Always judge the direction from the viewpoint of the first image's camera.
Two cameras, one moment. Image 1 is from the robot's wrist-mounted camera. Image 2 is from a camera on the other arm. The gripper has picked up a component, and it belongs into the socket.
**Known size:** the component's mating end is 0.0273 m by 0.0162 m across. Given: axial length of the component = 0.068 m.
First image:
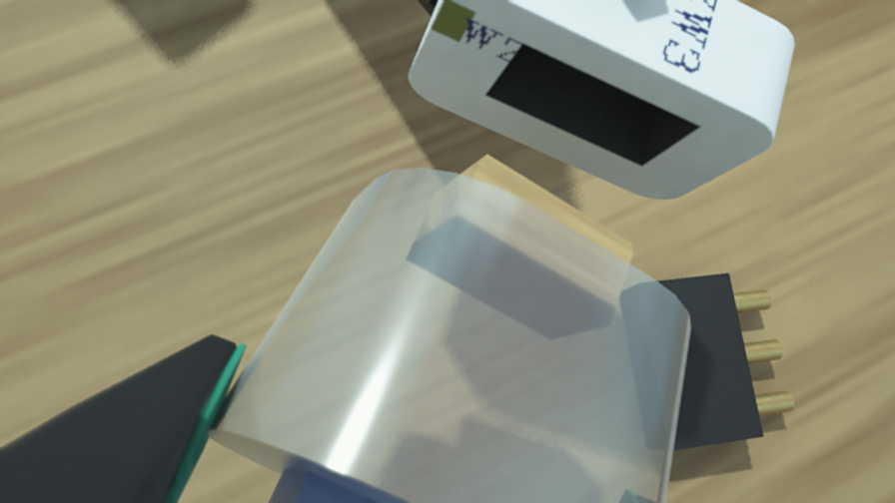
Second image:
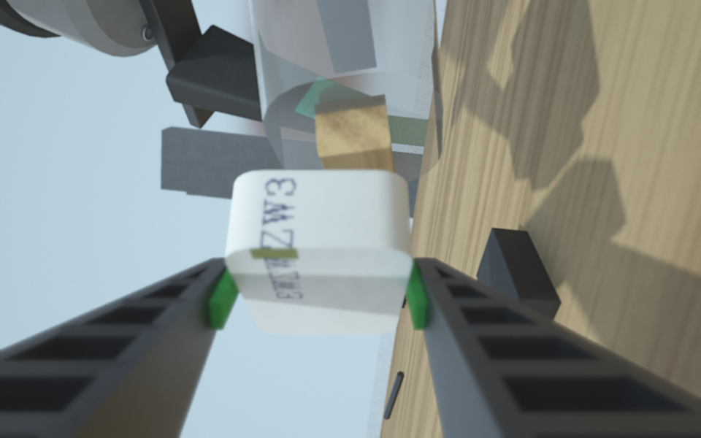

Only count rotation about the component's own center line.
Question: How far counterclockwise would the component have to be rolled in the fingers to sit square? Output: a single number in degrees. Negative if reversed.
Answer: +8.3
